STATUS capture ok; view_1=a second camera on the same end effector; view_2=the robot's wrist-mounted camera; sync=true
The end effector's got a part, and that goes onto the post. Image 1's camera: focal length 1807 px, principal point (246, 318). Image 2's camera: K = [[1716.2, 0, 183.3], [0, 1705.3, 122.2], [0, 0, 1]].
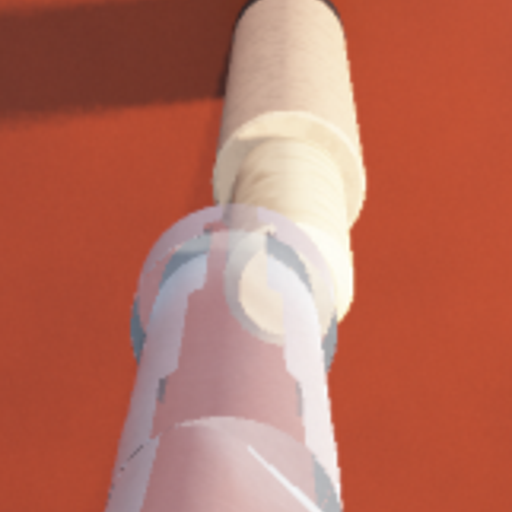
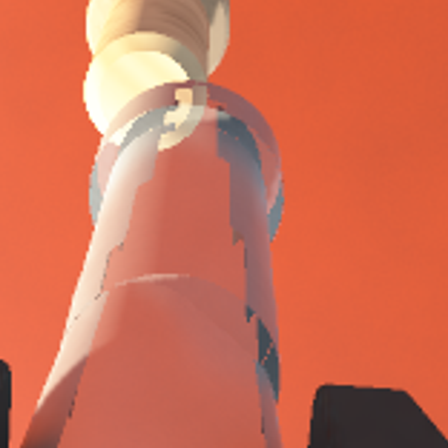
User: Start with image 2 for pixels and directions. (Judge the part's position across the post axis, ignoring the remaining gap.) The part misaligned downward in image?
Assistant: Yes
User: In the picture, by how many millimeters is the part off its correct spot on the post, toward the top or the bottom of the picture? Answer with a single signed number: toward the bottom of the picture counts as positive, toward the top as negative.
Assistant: +4.1 mm
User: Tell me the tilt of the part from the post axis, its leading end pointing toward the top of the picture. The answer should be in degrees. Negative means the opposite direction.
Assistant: 1
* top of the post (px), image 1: (288, 289)
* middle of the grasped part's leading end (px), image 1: (235, 298)
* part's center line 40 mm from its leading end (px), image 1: (227, 460)
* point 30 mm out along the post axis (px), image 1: (288, 398)
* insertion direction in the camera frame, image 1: [0.02, -0.34, 0.94]
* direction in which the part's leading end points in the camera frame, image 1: [0.01, -0.31, 0.95]
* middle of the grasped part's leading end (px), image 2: (189, 168)
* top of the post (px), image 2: (145, 96)
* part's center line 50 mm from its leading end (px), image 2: (169, 368)
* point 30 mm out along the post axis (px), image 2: (131, 170)
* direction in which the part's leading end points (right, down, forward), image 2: [0.03, -0.27, 0.96]
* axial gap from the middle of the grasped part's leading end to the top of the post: 14.7 mm
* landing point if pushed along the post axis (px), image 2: (191, 132)
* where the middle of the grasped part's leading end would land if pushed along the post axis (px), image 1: (239, 251)
